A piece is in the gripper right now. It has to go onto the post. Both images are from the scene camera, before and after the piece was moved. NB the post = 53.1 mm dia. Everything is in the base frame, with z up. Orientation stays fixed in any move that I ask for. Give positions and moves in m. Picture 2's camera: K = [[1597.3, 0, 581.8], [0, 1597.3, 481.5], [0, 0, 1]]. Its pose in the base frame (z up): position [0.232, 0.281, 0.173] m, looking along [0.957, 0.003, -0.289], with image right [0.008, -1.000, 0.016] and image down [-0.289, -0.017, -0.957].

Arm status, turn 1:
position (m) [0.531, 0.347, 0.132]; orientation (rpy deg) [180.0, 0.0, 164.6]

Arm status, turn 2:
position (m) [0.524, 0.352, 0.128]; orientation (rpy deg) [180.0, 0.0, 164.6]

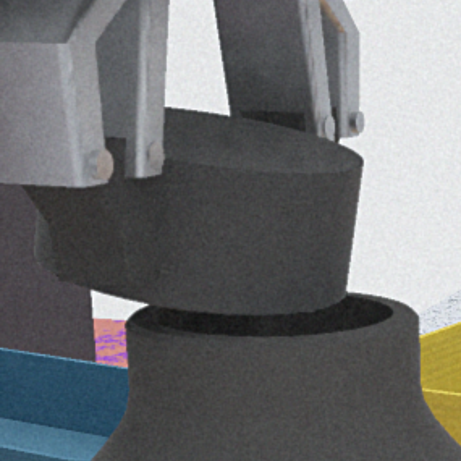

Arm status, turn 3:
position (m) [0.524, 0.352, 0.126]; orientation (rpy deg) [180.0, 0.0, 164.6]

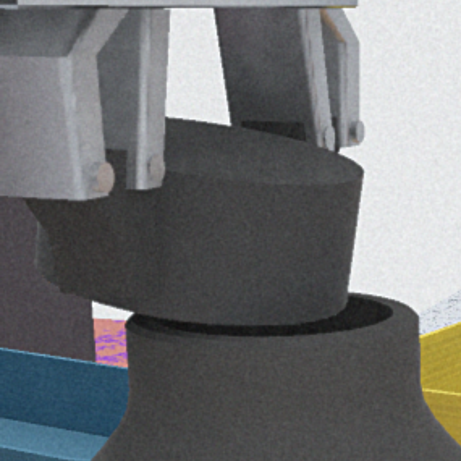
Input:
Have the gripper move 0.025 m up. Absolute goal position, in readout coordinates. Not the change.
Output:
[0.524, 0.352, 0.151]
